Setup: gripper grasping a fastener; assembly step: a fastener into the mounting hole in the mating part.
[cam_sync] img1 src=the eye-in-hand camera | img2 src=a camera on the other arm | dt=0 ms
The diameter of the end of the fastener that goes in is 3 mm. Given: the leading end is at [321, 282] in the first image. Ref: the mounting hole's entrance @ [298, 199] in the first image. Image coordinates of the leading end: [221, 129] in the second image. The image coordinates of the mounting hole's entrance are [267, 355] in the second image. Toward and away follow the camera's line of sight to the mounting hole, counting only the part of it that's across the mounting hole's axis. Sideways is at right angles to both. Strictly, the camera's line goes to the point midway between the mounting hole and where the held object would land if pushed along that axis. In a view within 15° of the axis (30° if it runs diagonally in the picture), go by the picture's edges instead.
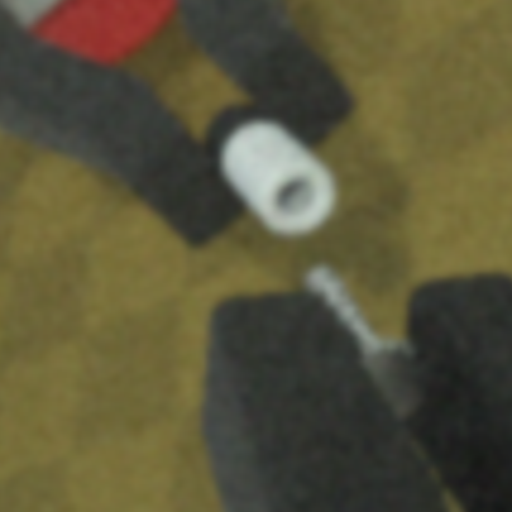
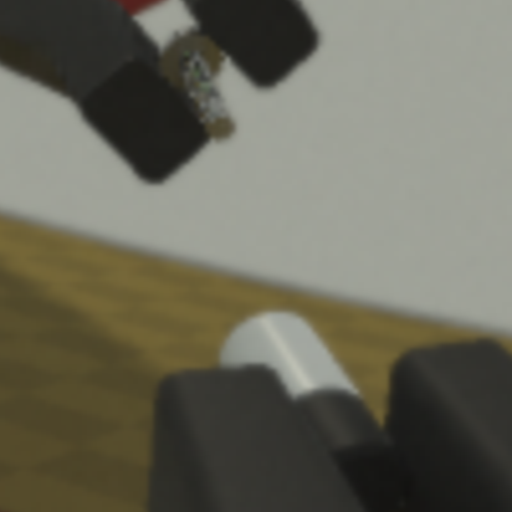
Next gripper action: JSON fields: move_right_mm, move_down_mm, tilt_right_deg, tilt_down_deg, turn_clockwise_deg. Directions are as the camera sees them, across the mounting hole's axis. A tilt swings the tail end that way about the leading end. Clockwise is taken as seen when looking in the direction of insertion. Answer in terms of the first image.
{"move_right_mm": 8.9, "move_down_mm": 4.8, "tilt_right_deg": 6, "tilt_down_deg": 0, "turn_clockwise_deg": 0}
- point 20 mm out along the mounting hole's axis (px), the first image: [365, 267]
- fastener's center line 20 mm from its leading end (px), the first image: [380, 382]
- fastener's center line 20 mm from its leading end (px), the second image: [190, 59]
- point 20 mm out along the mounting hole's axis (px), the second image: [209, 264]
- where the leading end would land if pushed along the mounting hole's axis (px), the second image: [318, 249]
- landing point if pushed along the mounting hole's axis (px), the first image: [220, 166]
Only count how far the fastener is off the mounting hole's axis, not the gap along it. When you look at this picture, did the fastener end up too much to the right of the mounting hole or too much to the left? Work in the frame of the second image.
right
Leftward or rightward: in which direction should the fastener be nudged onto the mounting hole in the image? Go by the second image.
Leftward
